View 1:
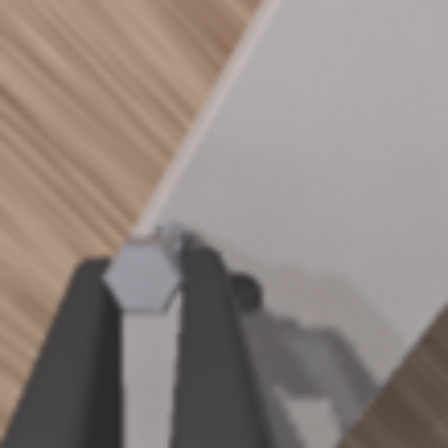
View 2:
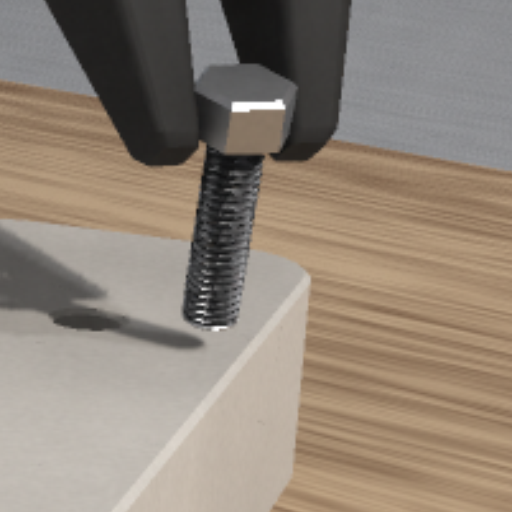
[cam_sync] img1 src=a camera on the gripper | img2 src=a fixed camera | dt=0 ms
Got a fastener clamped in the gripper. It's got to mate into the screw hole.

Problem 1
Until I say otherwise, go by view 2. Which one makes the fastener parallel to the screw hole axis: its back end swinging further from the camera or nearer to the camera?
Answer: Further

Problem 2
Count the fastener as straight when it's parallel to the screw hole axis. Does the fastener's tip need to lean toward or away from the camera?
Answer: It needs to lean toward the camera.

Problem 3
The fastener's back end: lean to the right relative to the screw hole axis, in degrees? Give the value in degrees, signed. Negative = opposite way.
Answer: 3

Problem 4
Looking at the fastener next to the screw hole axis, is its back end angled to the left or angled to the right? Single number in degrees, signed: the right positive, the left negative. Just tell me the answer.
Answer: 3

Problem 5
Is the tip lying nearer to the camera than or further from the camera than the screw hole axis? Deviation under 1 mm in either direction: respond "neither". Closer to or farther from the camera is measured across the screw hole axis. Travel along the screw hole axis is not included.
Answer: Nearer
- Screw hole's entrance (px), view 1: (240, 295)
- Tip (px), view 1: (172, 238)
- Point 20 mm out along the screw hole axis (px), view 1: (222, 379)
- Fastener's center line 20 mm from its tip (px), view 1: (146, 274)
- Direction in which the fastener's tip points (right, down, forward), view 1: [0.08, -0.27, 0.96]
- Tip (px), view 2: (209, 317)
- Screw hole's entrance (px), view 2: (88, 319)
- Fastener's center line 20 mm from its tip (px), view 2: (241, 112)
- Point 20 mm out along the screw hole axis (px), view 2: (102, 102)
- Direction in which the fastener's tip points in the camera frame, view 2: [-0.03, 0.85, 0.52]
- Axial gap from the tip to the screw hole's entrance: 3.0 mm
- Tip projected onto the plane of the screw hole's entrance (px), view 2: (206, 349)
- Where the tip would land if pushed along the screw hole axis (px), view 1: (176, 228)
